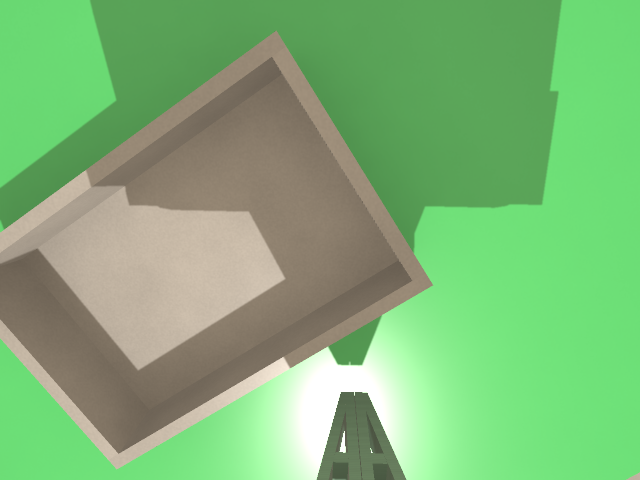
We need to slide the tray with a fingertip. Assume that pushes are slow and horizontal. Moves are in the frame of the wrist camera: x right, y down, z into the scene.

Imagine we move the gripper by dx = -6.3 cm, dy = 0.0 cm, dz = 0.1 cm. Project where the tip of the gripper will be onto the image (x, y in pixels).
(156, 398)

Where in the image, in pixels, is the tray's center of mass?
(204, 263)

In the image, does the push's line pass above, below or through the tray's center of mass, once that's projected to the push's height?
Below it

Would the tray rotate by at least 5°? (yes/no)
yes
